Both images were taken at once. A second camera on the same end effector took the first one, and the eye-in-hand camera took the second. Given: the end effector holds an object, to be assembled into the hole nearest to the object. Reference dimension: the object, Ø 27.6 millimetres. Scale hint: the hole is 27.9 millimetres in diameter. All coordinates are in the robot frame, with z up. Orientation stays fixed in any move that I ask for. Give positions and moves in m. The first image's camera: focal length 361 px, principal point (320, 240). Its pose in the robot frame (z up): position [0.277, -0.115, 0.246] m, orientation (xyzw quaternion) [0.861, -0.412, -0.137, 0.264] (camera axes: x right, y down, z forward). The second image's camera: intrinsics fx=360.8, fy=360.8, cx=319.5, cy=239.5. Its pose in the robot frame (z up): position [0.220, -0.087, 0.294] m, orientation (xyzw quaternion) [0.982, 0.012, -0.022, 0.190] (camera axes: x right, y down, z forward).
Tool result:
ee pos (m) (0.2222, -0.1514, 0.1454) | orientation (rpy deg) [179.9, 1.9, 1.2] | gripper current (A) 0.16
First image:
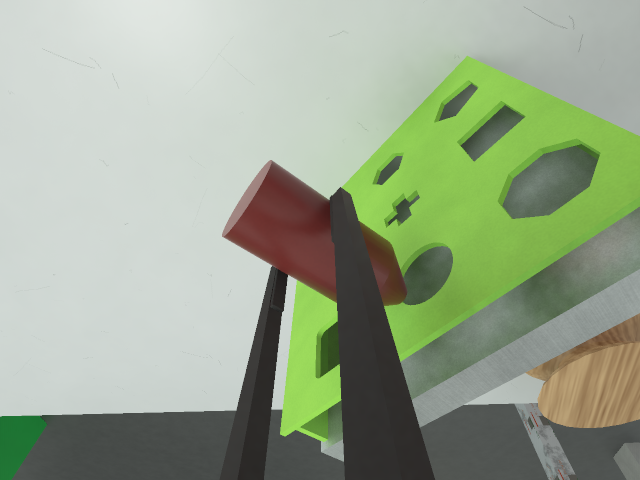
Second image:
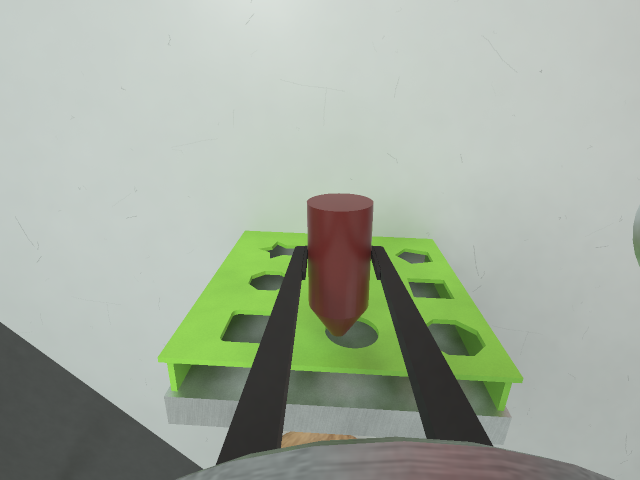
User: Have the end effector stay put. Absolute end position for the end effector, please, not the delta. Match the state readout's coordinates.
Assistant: (0.2222, -0.1514, 0.1454)
